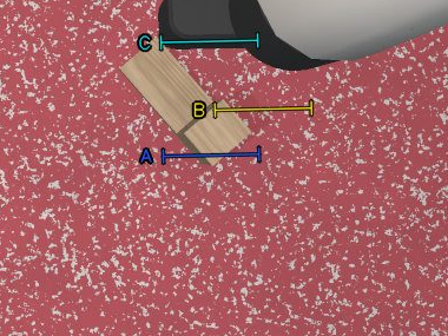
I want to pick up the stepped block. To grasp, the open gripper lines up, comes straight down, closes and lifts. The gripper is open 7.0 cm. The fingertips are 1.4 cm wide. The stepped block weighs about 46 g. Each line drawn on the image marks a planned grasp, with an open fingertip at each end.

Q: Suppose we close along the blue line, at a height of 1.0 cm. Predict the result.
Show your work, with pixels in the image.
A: Open fingertips: (163, 156) and (259, 154)
Way in: clear.
The fingers overlap it by 4.1 cm from their tips.
They meet a corner or a slope.
That's too steep for friction to hold.
Answer: It slips out as the fingers close.
